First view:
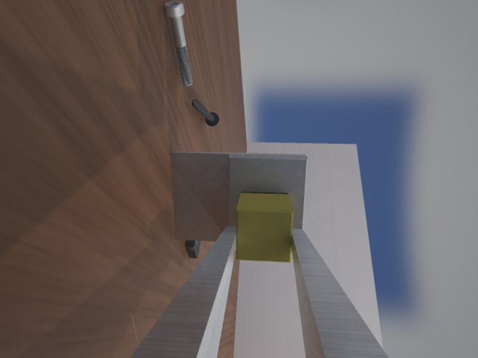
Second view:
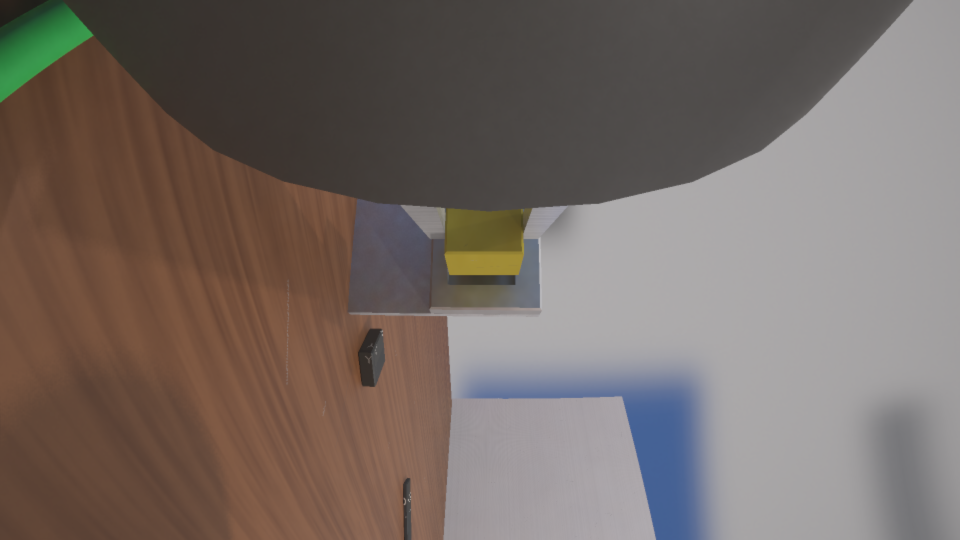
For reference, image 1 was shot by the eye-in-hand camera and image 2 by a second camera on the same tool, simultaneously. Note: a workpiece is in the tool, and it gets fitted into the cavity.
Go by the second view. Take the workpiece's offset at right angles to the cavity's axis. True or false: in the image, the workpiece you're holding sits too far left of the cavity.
False

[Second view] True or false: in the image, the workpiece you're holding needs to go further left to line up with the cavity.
True

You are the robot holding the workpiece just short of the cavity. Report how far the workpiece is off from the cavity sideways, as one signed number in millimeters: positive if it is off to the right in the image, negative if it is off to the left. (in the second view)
+0.8 mm

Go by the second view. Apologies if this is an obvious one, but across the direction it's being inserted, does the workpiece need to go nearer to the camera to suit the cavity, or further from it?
nearer

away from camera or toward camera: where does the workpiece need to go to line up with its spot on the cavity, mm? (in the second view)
toward camera, 1.4 mm
